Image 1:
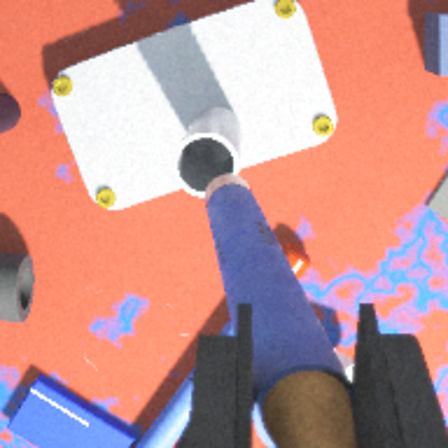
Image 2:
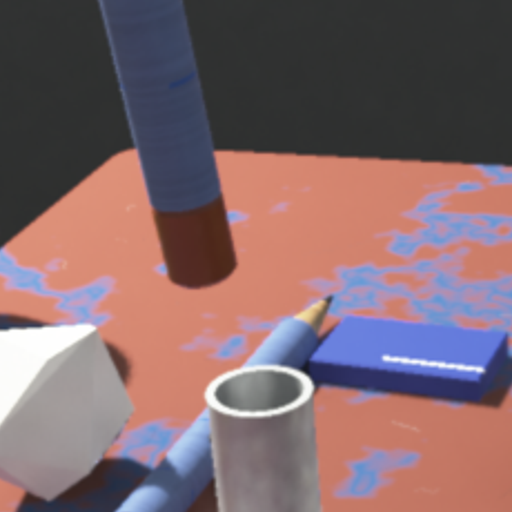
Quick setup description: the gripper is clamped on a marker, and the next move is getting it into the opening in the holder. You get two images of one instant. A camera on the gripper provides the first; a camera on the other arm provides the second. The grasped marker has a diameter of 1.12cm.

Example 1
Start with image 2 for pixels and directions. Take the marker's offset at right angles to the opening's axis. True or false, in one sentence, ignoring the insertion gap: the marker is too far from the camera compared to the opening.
True, it is too far from the camera.
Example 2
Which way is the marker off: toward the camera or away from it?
Away from the camera, 2.5 mm.
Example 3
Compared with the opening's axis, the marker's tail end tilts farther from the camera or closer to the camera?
Closer
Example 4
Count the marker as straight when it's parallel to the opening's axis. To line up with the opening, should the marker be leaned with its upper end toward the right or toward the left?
Its upper end should be leaned toward the right.
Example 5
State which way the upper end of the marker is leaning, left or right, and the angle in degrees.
Left, 6 degrees
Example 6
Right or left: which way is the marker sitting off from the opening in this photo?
left
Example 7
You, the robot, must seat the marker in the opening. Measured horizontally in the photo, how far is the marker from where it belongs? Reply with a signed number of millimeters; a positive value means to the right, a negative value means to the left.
-6.9 mm
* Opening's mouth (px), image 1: [205, 165]
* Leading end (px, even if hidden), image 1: [227, 196]
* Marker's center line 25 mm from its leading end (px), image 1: [236, 221]
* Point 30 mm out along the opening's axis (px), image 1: [197, 192]
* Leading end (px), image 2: [203, 274]
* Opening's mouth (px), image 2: [259, 390]
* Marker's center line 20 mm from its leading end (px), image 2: [176, 154]
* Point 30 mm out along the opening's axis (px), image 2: [243, 214]
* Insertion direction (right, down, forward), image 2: [0.06, 0.84, 0.54]
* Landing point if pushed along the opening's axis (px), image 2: [216, 387]
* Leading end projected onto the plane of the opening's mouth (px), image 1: [230, 178]
